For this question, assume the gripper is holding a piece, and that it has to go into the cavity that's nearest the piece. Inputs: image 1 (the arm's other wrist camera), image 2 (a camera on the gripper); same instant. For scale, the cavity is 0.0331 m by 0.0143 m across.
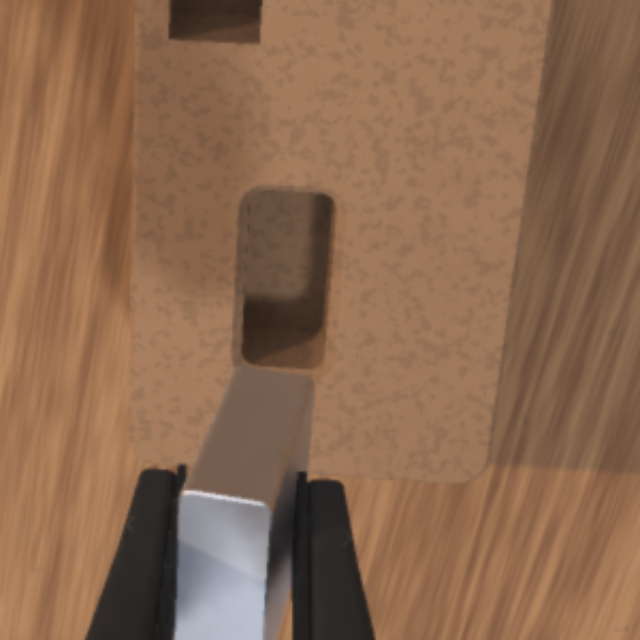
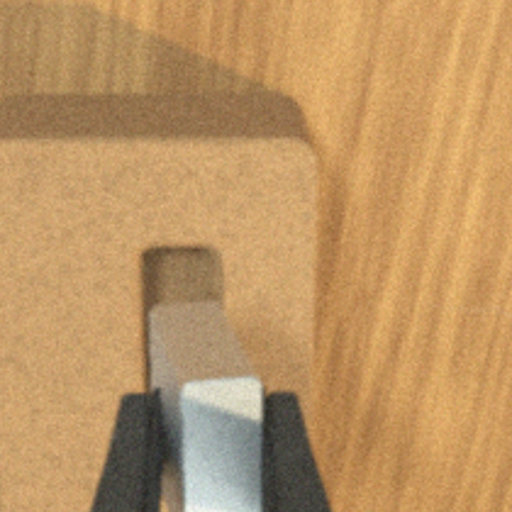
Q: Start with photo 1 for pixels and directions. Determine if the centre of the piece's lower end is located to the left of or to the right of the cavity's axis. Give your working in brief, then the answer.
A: Leading end at (268, 461), cavity at (287, 286)
Gap along the axis ≈ 41.5 mm
Pushed straight in, it lands at (272, 323)
Its miss has a component of 14.8 px to the left
Scale that way ≈ 5.97 px/mm
Offset = 14.8 / 5.97 = 2.5 mm
=> Left

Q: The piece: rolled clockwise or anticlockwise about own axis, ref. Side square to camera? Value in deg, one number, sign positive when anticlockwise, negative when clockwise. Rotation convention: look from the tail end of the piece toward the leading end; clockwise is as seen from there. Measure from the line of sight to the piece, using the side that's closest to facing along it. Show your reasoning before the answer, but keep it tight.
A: Across its leading end, its midline runs from (228, 454) to (308, 467)
Square to the camera, that would run from (229, 447) to (307, 475)
So it's rolled about 13° anticlockwise
=> +13

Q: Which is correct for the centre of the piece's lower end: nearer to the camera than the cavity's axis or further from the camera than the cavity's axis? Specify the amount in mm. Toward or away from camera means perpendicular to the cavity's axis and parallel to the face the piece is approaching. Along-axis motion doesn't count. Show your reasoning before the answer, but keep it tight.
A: Photo 1: leading end at (268, 461), cavity at (287, 286)
Photo 2: leading end at (186, 389), cavity at (178, 330)
Let g be the gap along the axis, d the offset away from photo 1's camera, and s the offset to the right in photo 1
s ≈ -2.5 mm
In photo 1 it looks 24.9 mm out along the axis: 0.45 g + 0.89 d + 0.01 s = 24.9
In photo 2 it looks 9.5 mm out along the axis: 0.39 g - 0.92 d + 0.09 s = 9.5
Solving: g = 41.5 mm, d = 7.0 mm
=> 7.0 mm further

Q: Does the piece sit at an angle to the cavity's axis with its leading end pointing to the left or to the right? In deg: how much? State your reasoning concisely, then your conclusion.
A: Leading end at (268, 461)
30 mm back along its center line: (221, 594)
If it were straight, that would be at (264, 598)
The difference has a component of 43.1 px to the left
At about 8.1 px/mm, that's 43.1 / 8.1 = 5.3 mm
Its tail end leans asin(5.3 / 30) = 10° that way, so its leading end points to the right
=> 10° right
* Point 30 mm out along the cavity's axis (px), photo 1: (287, 378)
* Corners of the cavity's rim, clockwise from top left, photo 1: (249, 192), (338, 197), (323, 375), (240, 370)
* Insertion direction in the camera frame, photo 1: [0.05, -0.42, 0.91]
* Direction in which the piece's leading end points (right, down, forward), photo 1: [0.23, -0.41, 0.88]
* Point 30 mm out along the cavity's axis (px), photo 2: (175, 398)
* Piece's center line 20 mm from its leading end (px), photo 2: (209, 443)
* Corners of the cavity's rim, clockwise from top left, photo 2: (138, 249), (214, 249), (216, 407), (143, 408)
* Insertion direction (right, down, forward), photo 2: [-0.04, -0.43, 0.90]
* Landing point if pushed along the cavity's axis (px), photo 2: (189, 296)
